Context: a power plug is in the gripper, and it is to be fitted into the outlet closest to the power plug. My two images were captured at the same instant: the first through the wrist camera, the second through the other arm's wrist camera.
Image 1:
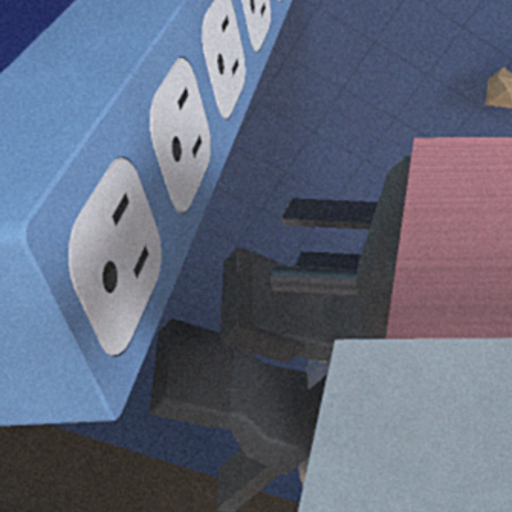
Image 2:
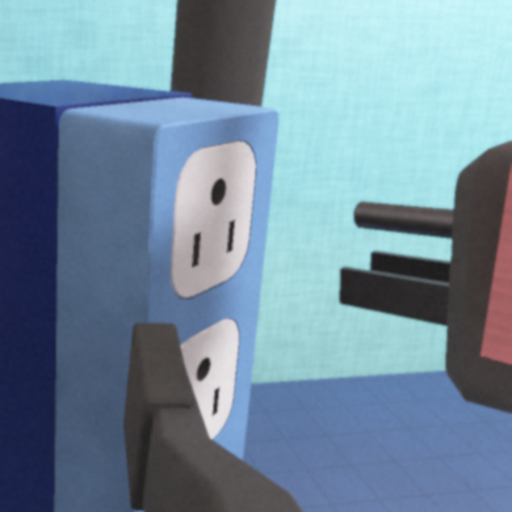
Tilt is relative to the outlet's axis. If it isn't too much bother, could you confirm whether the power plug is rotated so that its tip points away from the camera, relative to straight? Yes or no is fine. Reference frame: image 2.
Yes
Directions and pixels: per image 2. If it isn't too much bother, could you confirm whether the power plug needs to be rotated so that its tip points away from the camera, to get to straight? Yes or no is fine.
No
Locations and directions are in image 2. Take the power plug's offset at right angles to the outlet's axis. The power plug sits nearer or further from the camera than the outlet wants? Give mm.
Nearer, 1 mm.
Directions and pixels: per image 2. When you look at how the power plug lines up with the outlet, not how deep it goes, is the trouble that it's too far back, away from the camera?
No
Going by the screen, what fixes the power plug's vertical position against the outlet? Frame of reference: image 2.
Bring it lower
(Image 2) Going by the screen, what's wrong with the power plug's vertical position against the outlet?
It's high
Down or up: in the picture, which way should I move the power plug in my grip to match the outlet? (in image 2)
down
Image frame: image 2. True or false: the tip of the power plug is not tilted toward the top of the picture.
True
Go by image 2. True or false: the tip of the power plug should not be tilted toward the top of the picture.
False
